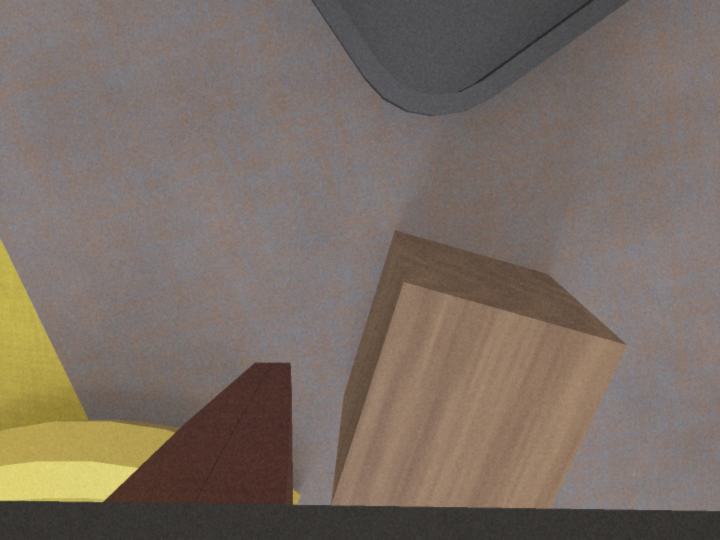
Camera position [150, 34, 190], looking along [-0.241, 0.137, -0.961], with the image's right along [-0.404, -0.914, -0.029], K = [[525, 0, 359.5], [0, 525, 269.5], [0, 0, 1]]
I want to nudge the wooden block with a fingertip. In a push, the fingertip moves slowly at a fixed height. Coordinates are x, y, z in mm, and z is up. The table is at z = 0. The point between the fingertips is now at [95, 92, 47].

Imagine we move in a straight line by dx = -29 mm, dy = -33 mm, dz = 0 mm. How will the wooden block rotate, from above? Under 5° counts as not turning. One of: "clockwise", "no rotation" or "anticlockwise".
anticlockwise

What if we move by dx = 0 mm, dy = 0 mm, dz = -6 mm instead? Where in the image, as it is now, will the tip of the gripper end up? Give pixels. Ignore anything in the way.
[278, 363]

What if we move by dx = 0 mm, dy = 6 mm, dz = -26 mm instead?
[274, 343]

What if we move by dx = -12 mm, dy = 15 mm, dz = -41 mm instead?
[273, 362]

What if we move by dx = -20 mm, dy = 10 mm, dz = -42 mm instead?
[294, 375]

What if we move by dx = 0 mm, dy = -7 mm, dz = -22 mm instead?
[303, 336]

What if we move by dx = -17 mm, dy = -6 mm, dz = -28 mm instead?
[323, 369]
